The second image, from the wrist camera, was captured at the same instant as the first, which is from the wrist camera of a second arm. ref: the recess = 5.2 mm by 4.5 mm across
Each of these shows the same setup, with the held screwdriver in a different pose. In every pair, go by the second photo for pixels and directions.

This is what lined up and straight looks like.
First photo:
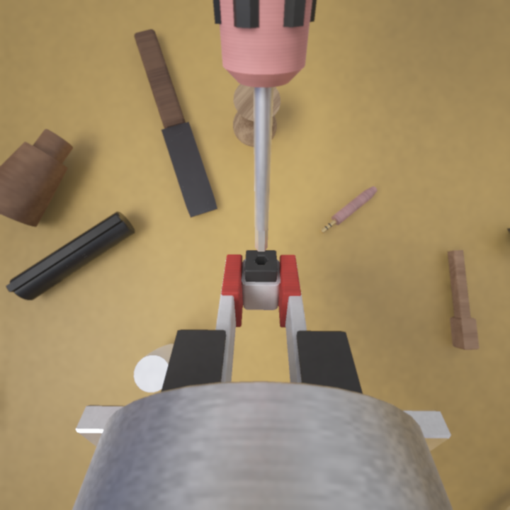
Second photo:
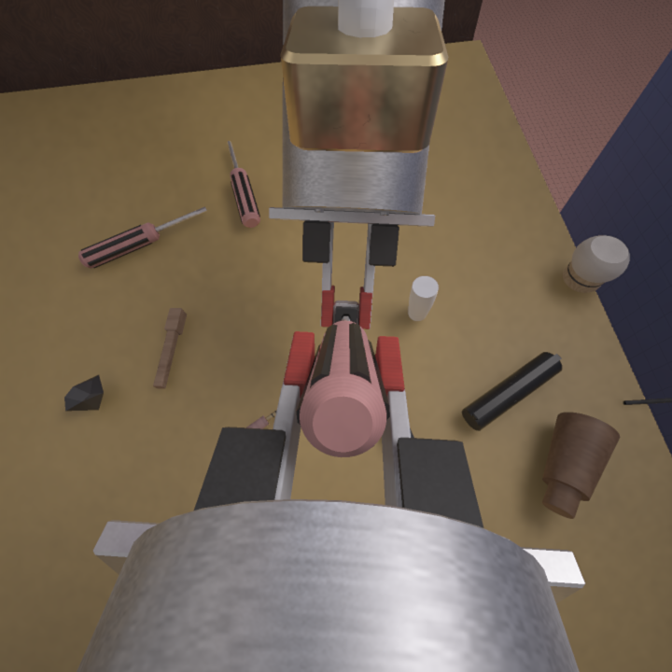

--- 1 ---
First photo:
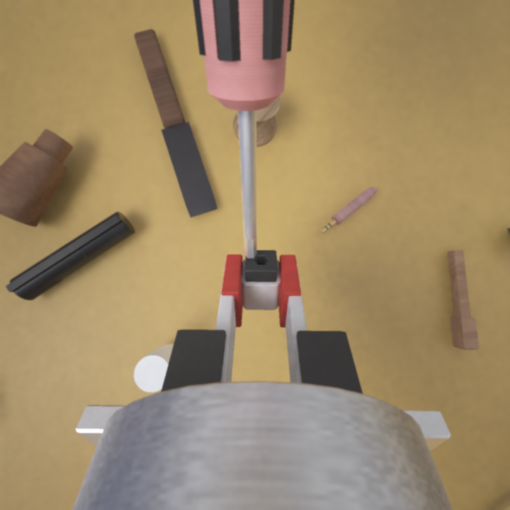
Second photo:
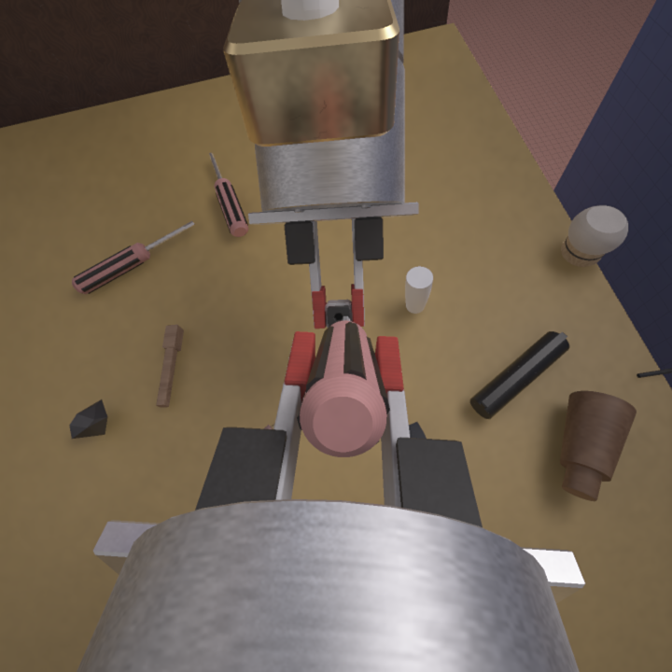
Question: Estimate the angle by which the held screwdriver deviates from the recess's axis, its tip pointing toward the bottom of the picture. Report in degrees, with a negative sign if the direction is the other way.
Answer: 0

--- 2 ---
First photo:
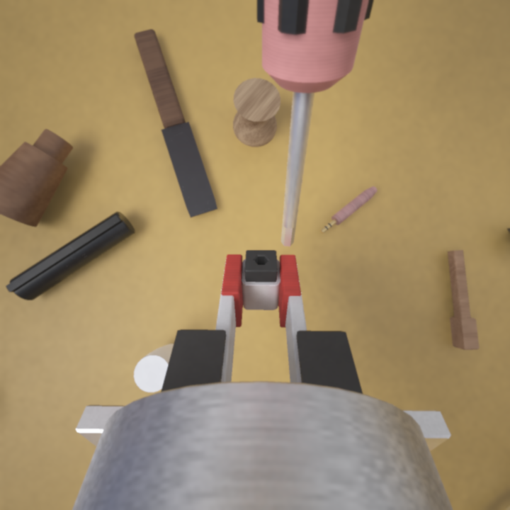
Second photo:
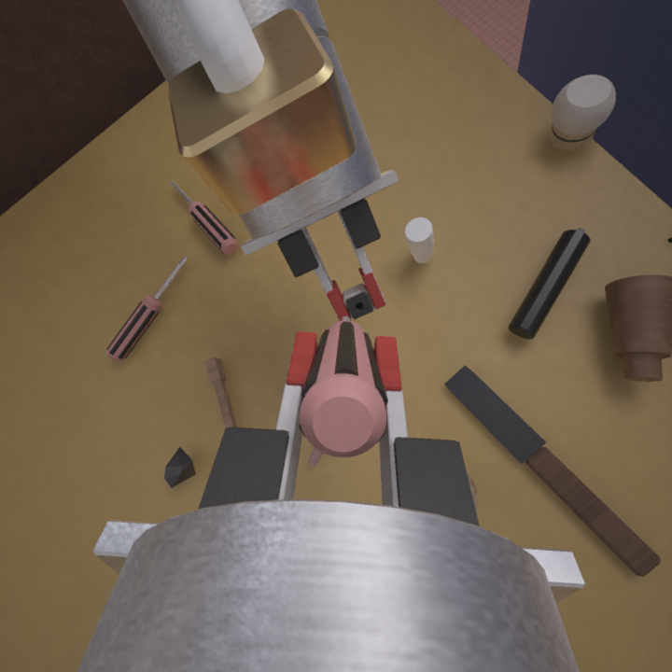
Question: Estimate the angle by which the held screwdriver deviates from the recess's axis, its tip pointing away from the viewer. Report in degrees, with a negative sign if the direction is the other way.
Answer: 7

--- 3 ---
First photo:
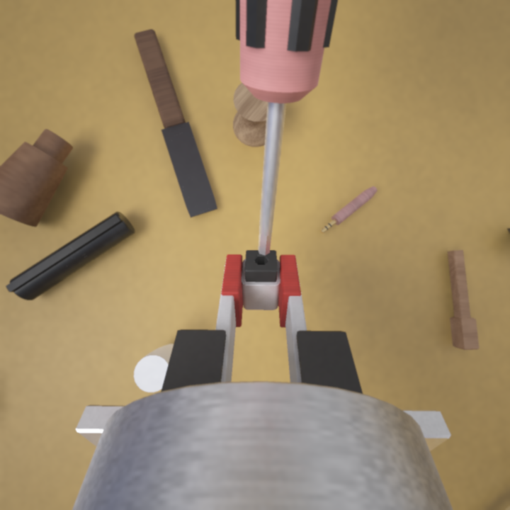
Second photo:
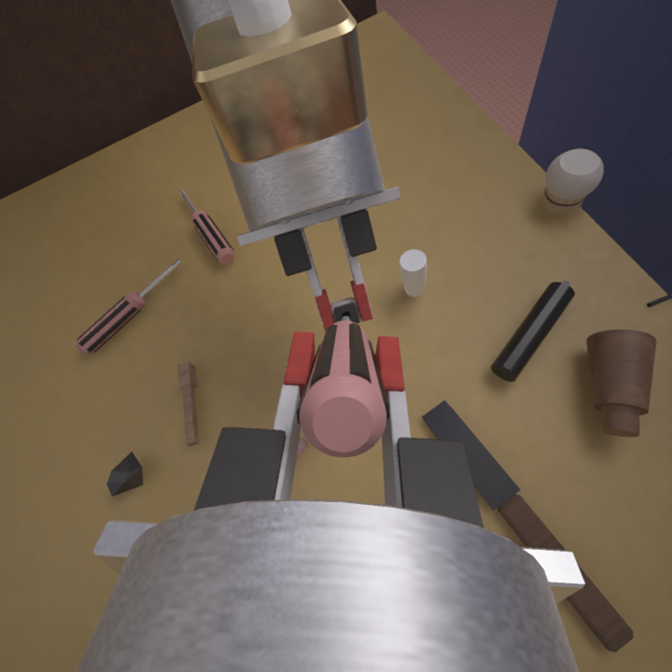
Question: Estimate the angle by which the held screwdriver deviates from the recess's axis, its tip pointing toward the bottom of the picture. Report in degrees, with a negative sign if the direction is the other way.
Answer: -1

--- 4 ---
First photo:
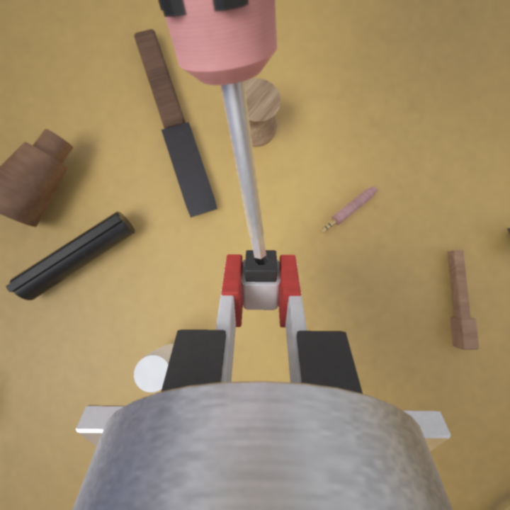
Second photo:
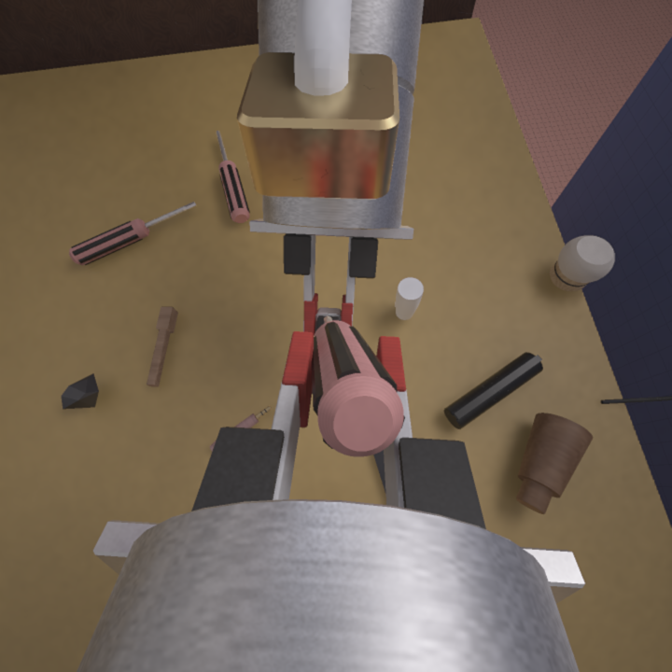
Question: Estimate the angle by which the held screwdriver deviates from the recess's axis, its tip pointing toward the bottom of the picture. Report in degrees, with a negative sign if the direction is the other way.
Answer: 4
